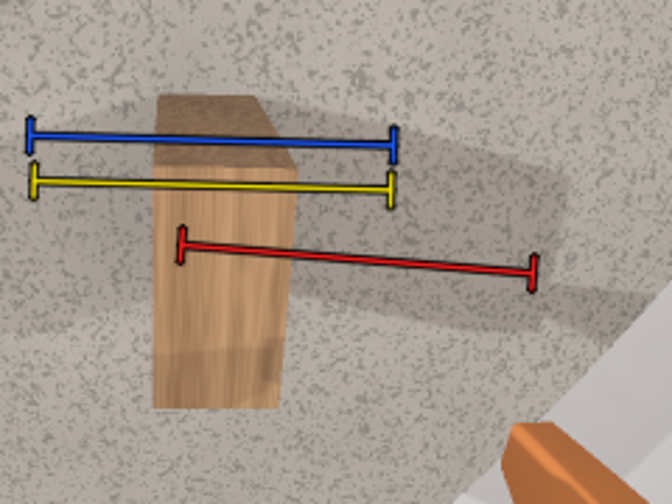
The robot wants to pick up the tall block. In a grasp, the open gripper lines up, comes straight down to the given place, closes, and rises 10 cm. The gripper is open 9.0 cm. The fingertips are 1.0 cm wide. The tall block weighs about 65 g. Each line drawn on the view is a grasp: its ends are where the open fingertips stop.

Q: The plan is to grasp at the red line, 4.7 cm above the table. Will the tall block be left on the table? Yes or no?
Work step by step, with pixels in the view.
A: Open fingertips: (181, 245) and (533, 273)
Way in: a finger hits the tall block at (183, 281).
Answer: Yes
